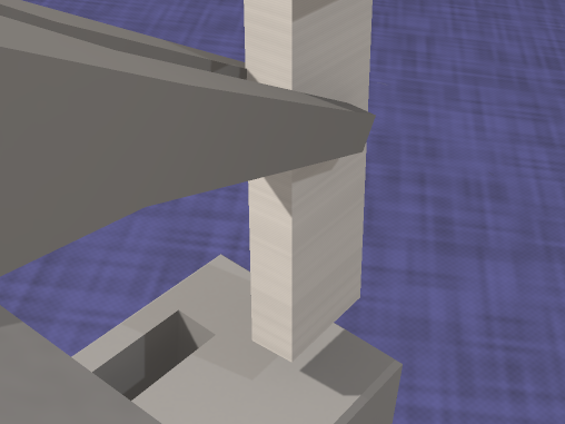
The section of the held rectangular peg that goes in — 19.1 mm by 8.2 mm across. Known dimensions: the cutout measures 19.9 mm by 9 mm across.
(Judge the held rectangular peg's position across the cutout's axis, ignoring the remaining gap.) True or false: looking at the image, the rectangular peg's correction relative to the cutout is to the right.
False
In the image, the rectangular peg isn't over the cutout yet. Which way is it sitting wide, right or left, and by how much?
Right, 25 mm
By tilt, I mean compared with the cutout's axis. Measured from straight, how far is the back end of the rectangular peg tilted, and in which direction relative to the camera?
2°, away from the camera
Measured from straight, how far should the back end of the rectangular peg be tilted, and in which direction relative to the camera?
2°, toward the camera
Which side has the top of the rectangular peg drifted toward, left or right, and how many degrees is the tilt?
Left, 4°
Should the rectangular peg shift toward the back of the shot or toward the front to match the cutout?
Toward the front
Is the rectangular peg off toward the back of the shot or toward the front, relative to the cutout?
Toward the back
